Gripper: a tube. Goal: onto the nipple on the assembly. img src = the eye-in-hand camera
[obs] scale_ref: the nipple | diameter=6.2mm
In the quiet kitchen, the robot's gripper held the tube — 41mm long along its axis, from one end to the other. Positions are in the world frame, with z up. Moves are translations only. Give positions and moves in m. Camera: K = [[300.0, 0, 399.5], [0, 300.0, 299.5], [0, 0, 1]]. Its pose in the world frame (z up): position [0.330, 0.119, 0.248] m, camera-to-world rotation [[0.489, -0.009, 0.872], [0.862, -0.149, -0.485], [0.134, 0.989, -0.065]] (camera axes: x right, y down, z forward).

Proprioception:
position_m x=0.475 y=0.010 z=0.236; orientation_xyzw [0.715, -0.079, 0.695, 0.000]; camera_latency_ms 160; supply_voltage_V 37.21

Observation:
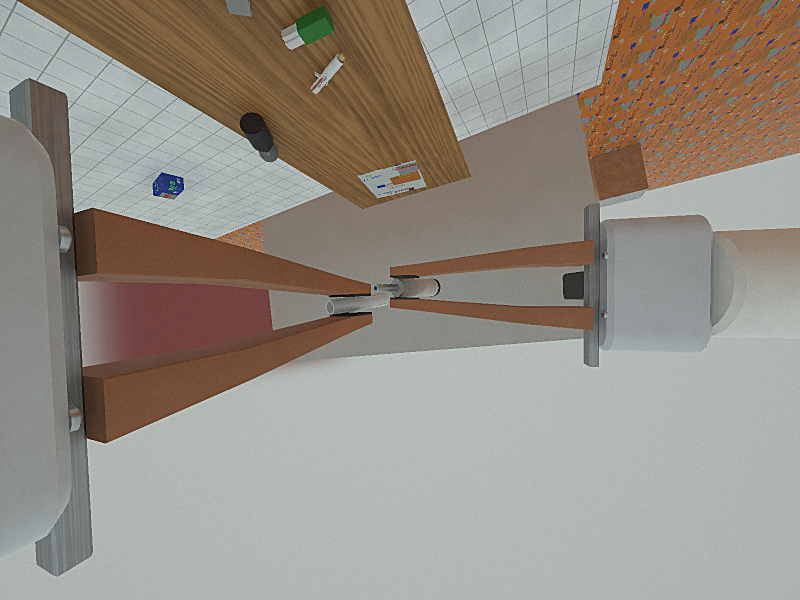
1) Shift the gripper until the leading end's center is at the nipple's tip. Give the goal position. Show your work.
Now at x=0.475 y=0.010 z=0.236
Move by x=0.003 y=-0.008 z=-0.008
x: 0.475 + 0.003 = 0.478
y: 0.010 - 0.008 = 0.002
z: 0.236 - 0.008 = 0.228
Final answer: x=0.478 y=0.002 z=0.228
